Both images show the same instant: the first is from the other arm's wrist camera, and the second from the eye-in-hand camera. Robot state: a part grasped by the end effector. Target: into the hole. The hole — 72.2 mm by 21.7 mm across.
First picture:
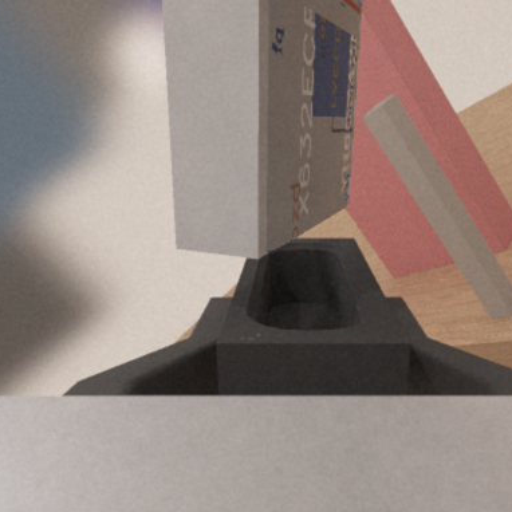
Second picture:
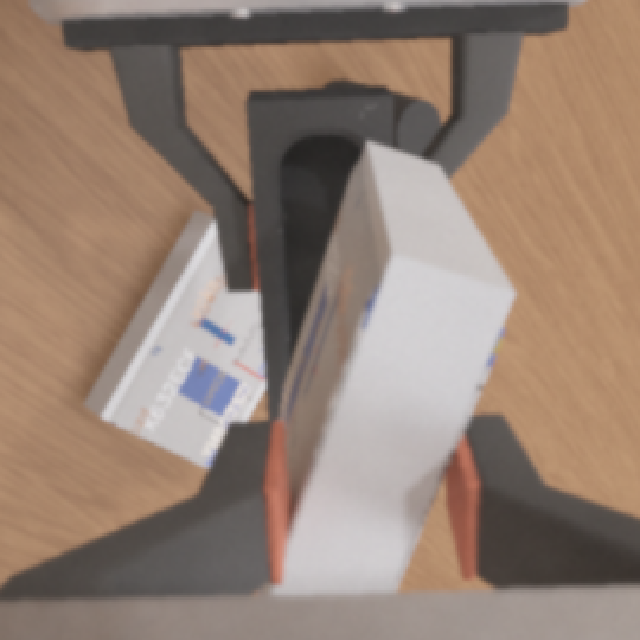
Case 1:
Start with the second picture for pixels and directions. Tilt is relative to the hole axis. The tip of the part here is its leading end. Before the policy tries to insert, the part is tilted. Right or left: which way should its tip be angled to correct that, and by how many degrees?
Left, 2 degrees

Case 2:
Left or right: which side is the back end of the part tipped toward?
Left

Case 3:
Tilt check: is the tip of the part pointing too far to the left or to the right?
right

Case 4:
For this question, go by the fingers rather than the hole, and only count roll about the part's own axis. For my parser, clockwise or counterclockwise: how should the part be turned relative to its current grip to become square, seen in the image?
counterclockwise

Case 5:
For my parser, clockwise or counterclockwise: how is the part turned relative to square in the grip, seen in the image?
clockwise

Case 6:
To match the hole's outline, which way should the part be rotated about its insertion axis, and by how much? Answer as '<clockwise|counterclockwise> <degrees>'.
counterclockwise 20

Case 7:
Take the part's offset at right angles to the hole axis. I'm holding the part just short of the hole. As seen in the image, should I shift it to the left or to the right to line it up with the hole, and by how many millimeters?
To the left, 6 mm
